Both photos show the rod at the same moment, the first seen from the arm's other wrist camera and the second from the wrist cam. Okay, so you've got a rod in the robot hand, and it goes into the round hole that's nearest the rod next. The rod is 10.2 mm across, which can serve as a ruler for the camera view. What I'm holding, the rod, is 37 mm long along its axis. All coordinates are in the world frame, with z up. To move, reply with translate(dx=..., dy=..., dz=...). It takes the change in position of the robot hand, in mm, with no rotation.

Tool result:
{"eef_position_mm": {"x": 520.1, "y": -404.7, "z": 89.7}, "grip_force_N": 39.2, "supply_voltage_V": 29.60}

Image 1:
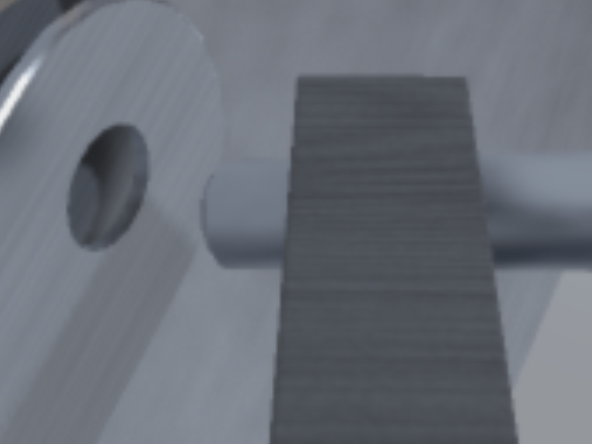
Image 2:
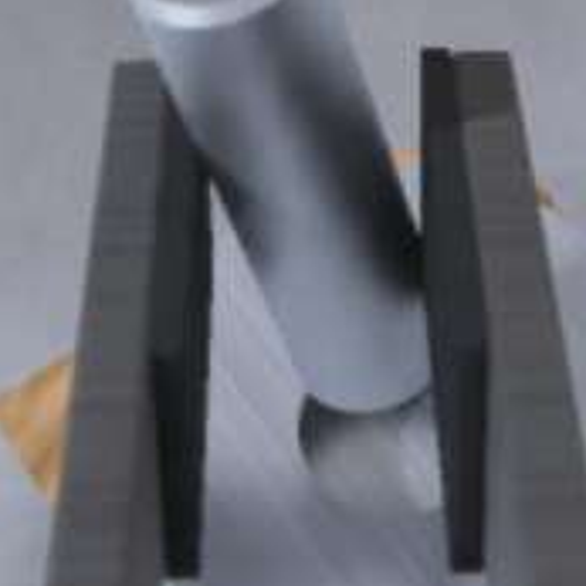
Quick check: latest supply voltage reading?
29.60 V
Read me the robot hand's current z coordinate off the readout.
89.7
